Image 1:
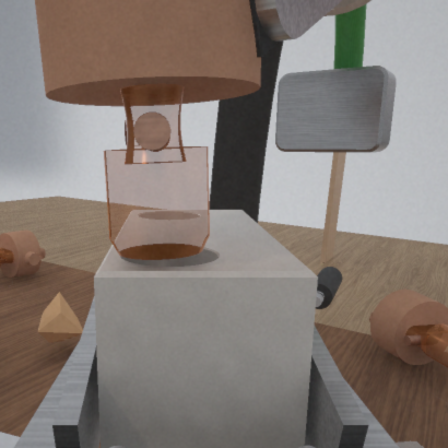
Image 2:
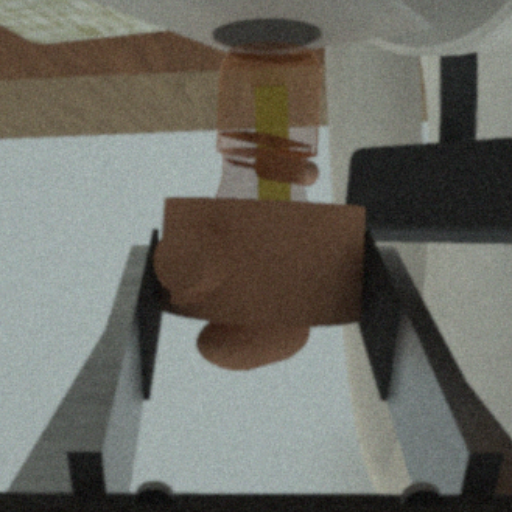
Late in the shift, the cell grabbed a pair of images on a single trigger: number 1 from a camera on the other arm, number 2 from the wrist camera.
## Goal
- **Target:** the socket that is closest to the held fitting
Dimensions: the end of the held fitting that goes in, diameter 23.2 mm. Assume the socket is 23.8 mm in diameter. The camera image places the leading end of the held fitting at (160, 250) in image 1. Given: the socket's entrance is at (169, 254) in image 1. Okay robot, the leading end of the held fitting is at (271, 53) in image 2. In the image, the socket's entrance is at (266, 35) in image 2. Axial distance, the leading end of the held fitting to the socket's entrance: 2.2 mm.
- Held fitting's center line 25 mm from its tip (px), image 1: (155, 140)
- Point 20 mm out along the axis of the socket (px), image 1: (170, 171)
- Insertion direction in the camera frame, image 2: [0.00, -1.00, 0.00]
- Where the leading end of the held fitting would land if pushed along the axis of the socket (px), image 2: (271, 43)
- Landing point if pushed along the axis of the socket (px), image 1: (160, 260)
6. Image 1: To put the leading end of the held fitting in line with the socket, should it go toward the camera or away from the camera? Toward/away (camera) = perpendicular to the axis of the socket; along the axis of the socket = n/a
Away
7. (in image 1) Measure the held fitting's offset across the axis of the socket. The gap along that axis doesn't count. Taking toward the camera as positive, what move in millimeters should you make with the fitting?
-6.1 mm
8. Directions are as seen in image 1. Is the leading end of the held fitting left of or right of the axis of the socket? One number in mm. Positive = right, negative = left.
-2.2
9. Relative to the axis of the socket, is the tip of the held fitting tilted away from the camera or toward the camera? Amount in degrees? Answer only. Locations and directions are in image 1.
Toward, 1°
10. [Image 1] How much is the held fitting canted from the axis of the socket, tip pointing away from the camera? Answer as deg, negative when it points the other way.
-1
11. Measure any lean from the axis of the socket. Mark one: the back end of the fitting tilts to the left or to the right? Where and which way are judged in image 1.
left
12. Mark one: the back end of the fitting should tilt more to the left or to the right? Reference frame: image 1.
right
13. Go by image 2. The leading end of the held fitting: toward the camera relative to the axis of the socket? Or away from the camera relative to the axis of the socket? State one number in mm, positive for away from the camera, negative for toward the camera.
6.4
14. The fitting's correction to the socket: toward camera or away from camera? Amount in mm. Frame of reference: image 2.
Toward camera, 6.4 mm.
